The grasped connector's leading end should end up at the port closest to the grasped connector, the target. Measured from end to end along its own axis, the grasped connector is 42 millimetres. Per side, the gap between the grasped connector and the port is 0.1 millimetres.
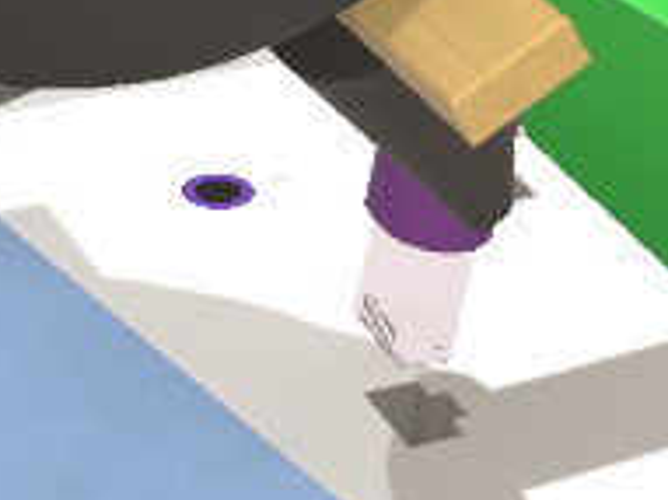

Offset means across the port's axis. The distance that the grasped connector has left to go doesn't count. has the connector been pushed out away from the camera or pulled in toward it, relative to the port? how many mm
pushed out away from the camera, 4.1 mm
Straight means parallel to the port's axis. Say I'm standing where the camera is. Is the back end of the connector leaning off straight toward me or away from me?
Away
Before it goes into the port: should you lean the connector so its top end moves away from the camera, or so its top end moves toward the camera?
toward
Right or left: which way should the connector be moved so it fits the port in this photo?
right
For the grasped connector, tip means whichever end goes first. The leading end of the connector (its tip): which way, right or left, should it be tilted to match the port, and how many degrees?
Right, 8.4°
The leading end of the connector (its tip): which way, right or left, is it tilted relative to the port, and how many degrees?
Left, 8.4°
